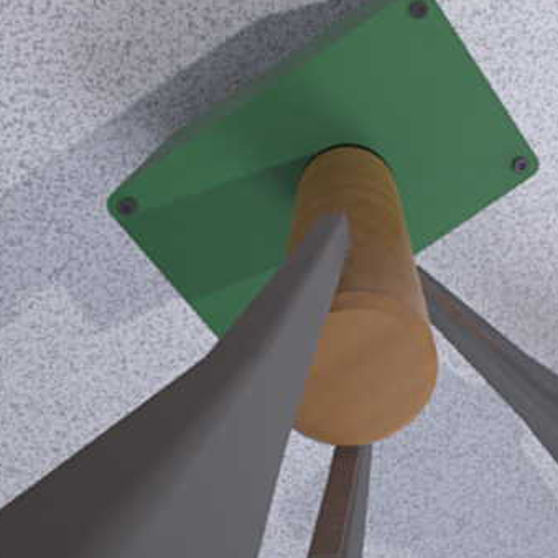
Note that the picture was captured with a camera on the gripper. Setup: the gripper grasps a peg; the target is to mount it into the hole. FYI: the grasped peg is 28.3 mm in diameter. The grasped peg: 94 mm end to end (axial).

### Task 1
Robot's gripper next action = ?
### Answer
It's lined up and straight, so slide it straight in.
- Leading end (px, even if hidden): x=347, y=192
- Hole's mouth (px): x=347, y=190
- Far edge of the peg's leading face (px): x=348, y=231
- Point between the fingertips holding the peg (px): x=351, y=312
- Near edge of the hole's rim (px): x=345, y=143
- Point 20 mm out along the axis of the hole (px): x=348, y=213
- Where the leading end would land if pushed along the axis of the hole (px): x=347, y=190
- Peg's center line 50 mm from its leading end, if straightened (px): x=349, y=263
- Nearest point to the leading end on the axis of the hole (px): x=347, y=192
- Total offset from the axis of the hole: 0 mm
